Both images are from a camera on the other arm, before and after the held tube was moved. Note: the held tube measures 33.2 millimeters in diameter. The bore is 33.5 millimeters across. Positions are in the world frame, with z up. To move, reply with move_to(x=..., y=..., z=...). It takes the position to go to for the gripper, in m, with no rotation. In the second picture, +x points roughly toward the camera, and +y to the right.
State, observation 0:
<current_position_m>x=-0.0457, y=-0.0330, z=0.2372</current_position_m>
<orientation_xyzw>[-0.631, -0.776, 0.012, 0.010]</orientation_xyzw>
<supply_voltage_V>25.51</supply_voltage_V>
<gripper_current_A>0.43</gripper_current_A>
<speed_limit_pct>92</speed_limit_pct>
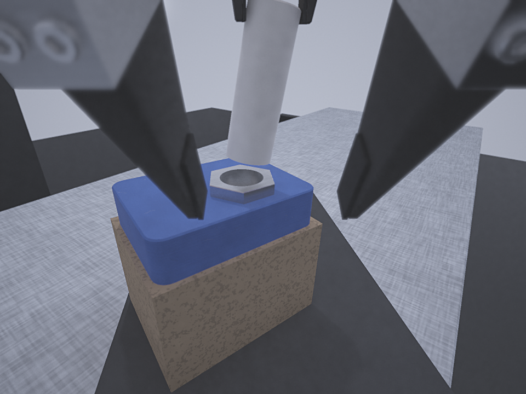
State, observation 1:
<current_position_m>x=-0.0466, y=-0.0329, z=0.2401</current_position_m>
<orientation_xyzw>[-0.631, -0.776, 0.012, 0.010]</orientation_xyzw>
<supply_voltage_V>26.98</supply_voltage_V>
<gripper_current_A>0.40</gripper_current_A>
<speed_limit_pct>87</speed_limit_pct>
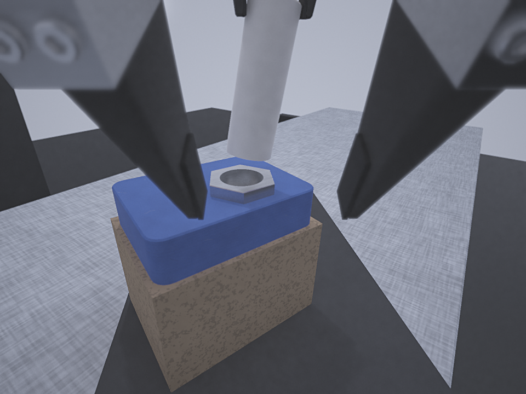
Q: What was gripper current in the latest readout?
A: 0.40 A

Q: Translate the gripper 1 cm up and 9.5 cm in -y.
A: move_to(x=-0.0466, y=-0.1279, z=0.2501)
